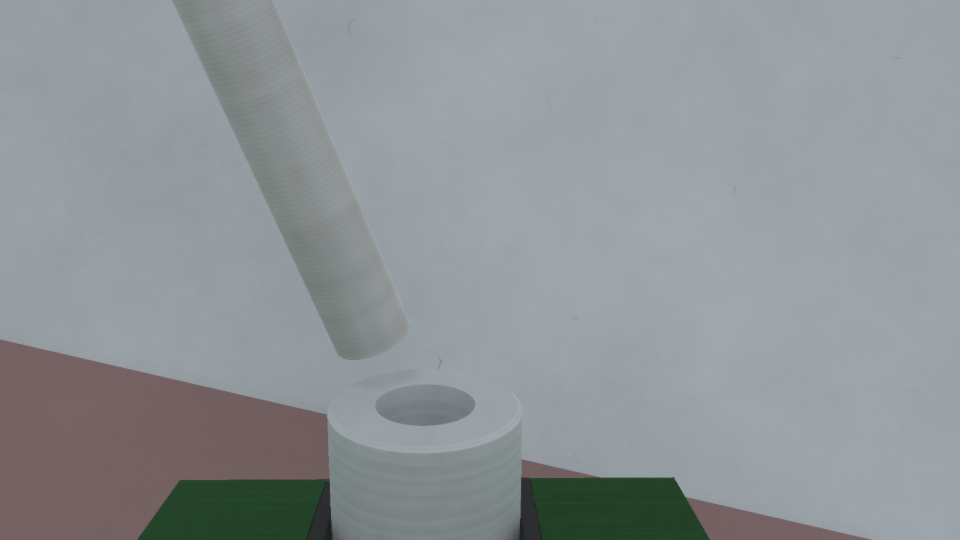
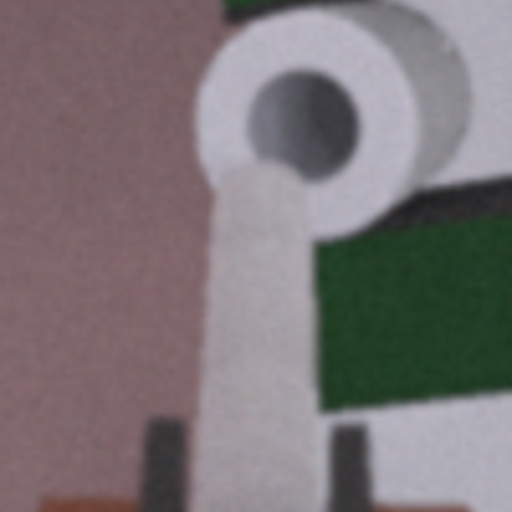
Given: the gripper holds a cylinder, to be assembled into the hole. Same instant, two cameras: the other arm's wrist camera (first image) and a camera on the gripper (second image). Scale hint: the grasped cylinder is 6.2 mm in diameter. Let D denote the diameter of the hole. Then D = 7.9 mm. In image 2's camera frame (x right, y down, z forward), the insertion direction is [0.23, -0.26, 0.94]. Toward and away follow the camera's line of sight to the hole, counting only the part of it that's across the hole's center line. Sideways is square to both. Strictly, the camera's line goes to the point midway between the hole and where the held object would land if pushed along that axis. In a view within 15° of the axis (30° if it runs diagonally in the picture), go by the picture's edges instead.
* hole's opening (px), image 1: (425, 404)
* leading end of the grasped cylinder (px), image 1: (372, 336)
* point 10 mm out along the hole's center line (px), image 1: (424, 282)
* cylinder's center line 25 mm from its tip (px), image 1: (241, 41)
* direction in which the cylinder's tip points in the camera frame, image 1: [0.31, 0.83, 0.45]
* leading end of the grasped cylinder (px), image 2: (262, 204)
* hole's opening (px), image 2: (303, 127)
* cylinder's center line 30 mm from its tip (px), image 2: (257, 445)
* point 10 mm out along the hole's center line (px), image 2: (262, 143)
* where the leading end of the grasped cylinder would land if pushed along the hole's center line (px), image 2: (282, 194)
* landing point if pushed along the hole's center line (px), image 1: (374, 392)
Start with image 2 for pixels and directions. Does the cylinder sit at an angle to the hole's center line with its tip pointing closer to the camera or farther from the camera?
farther
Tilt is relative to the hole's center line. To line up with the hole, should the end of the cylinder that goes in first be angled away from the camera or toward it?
toward
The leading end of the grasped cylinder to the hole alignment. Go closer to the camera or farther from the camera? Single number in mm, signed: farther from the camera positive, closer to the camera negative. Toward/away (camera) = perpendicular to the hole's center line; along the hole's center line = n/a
-3.3
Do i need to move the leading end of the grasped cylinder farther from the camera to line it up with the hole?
no
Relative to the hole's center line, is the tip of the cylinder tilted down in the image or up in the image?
up
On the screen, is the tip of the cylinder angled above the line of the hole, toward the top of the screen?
Yes
